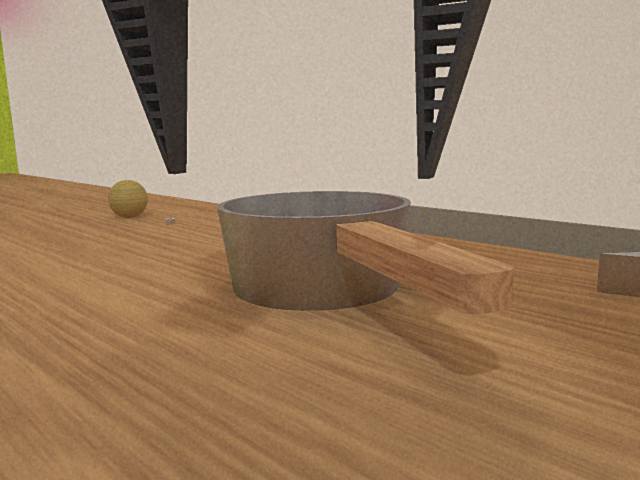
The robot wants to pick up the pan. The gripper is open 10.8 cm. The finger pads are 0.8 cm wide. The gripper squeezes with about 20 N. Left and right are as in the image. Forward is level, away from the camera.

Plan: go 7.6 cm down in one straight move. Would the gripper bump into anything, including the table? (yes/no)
yes
